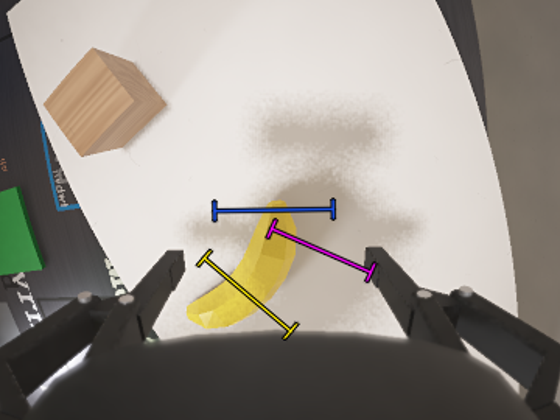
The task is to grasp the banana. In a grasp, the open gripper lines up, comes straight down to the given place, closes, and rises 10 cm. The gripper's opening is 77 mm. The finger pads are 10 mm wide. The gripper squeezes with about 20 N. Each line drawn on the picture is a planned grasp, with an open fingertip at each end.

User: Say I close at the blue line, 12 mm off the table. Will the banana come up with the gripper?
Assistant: No.
